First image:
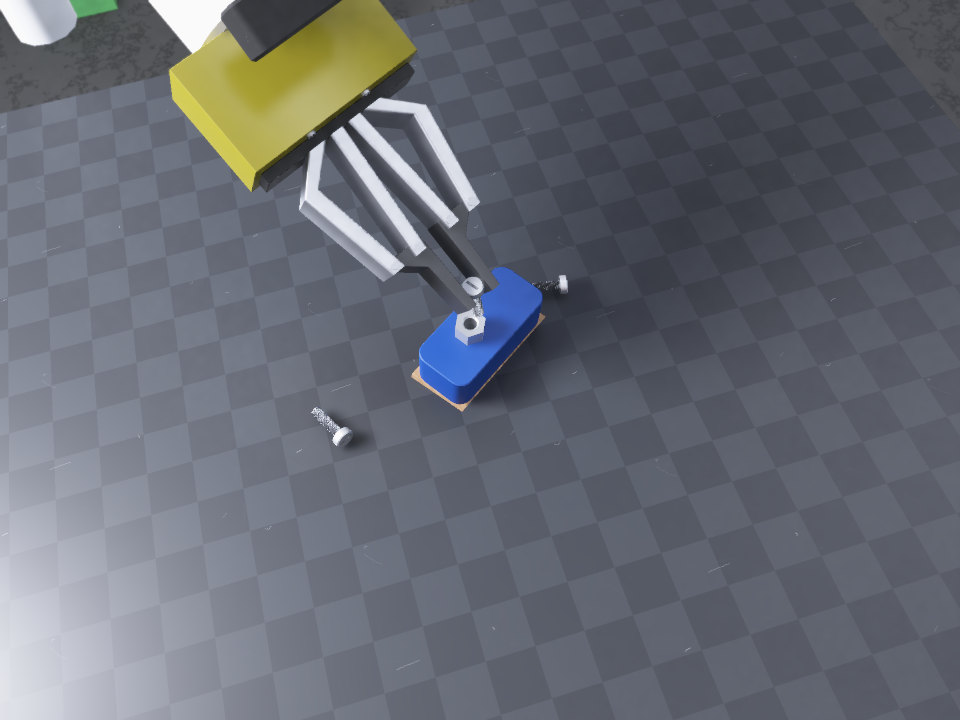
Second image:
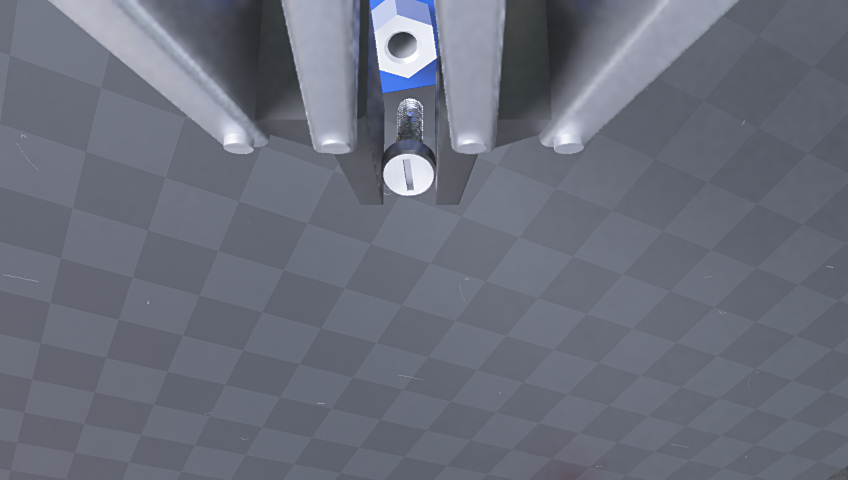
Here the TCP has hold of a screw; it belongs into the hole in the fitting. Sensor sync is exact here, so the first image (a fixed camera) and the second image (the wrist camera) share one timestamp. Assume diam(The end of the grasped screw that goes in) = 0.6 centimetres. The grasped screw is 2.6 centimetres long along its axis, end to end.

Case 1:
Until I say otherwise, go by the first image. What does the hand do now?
Tilt the screw's tail end 10 degrees to the right, pivoting on its tip. Shift the screw 3.9 mm to the left and 3.2 mm away from the viewer. Then push it straight in.
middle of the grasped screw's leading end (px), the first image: (478, 312)
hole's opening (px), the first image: (470, 323)
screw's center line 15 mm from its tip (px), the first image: (475, 297)
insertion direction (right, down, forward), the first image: [-0.05, 0.44, 0.89]
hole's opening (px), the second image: (402, 47)
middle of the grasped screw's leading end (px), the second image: (410, 109)
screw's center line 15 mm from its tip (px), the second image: (409, 144)
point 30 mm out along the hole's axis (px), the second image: (413, 125)
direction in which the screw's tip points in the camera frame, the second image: [0.00, -0.65, 0.76]
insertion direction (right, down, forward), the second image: [-0.10, -0.74, 0.66]
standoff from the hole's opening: 17.8 mm
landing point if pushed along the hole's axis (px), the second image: (404, 65)
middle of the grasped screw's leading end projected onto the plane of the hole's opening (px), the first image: (477, 328)
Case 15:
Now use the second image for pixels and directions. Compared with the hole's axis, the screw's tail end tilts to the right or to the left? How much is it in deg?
left, 5 degrees
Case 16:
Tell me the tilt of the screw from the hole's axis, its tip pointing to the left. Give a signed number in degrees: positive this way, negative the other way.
-5
